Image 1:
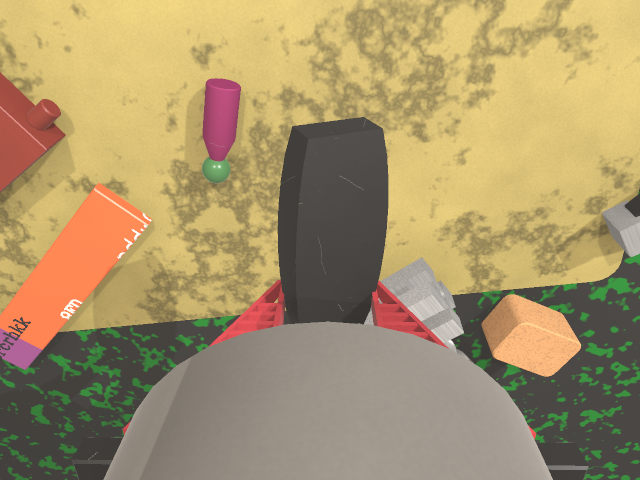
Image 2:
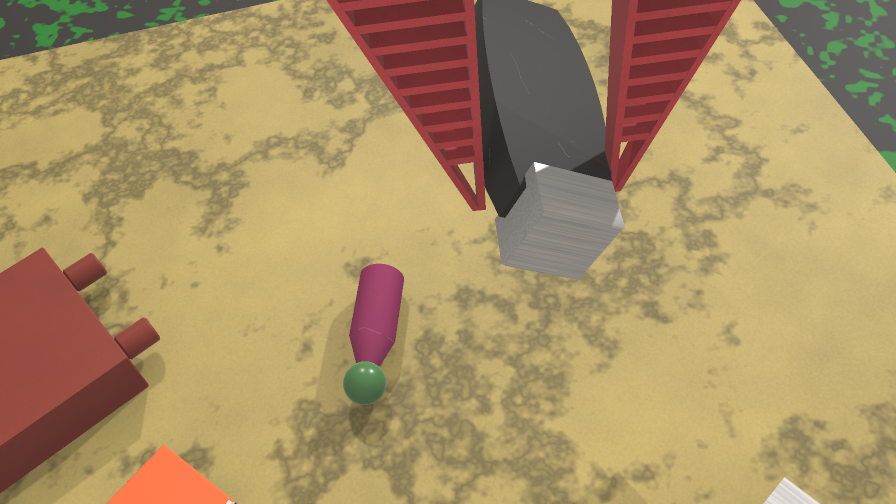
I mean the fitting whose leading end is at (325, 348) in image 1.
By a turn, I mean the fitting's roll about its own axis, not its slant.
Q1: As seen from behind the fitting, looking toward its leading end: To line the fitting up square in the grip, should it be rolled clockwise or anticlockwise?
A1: clockwise

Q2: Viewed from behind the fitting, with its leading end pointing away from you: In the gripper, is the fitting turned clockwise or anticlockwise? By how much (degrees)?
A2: anticlockwise, 27°

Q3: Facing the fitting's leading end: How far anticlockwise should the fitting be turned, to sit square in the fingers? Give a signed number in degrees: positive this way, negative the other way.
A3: +27

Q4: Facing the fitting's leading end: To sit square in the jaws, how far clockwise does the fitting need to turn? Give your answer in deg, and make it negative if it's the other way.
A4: -27
